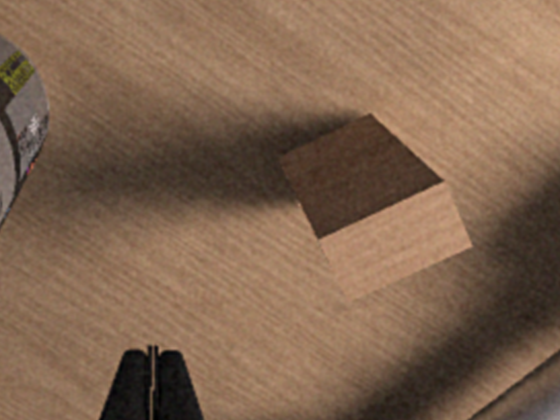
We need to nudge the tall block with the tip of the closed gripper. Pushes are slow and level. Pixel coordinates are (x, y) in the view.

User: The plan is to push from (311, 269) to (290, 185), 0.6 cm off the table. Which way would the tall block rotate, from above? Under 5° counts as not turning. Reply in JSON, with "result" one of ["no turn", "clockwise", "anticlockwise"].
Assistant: {"result": "clockwise"}
